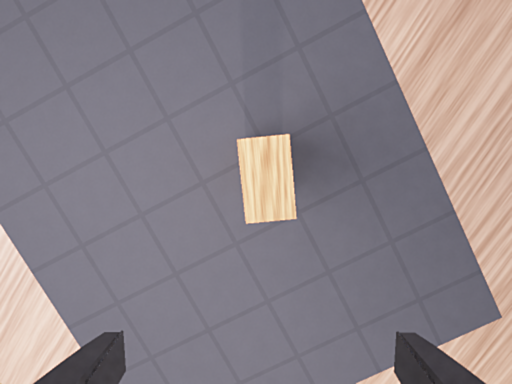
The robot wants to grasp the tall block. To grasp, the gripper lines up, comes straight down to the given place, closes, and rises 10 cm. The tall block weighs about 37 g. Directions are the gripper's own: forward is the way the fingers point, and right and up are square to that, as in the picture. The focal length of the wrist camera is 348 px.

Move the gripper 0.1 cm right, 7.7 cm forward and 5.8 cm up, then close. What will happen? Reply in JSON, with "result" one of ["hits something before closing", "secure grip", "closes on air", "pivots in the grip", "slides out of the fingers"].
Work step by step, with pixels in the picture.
Open fingertips: (179, 150) and (344, 150)
Their height above the table: 5.1 cm
Way in: clear.
The fingers overlap it by 3.6 cm from their tips.
Width at the pads: 2.1 cm
Once gripped, the pads press on it head-on.
Weight: about 37 g
Center of mass: (265, 169), 1.2 cm horizontally from the middle of where it's gripped
The pads can hold that.
Answer: {"result": "secure grip"}

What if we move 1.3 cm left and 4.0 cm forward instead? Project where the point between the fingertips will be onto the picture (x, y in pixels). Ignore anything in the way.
(227, 292)

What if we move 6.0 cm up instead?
(259, 153)

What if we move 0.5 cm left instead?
(243, 351)

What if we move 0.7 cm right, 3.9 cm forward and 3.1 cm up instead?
(276, 221)

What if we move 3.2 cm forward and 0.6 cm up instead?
(259, 287)

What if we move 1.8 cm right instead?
(319, 351)

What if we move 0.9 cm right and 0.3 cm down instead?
(290, 361)
